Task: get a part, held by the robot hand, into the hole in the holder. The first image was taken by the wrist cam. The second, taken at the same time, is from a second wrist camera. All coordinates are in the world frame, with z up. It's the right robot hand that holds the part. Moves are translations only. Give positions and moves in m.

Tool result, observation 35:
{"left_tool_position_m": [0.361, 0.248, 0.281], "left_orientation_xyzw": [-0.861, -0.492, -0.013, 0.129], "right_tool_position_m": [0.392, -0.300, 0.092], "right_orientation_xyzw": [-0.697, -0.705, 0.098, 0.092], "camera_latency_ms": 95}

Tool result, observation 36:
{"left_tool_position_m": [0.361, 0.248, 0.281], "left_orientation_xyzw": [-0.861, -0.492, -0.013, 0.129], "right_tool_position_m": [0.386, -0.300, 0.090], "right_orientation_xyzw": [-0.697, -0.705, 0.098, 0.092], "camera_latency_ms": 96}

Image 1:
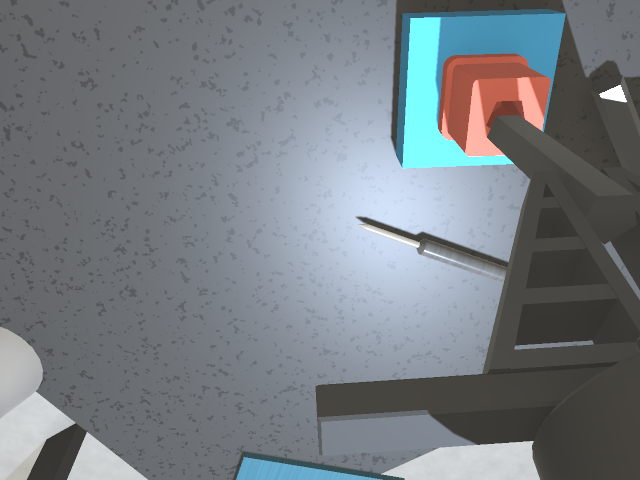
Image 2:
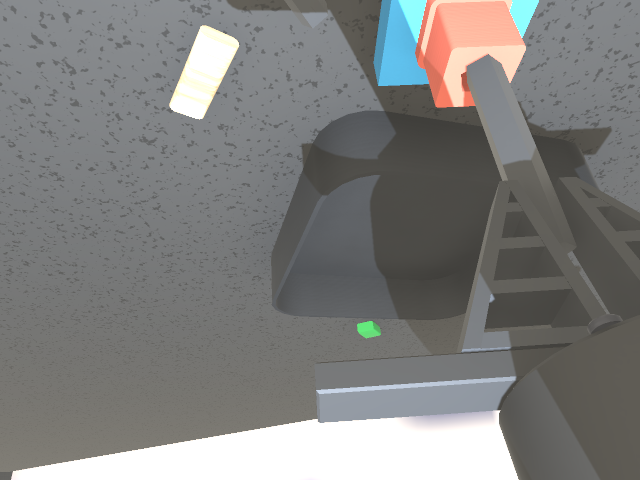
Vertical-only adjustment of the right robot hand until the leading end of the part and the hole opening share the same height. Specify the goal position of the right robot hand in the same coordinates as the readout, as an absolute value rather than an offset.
[0.386, -0.300, 0.090]

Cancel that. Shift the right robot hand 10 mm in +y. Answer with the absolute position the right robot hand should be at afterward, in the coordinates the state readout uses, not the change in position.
[0.386, -0.290, 0.090]

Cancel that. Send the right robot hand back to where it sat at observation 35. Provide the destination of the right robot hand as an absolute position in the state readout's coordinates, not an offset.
[0.392, -0.300, 0.092]
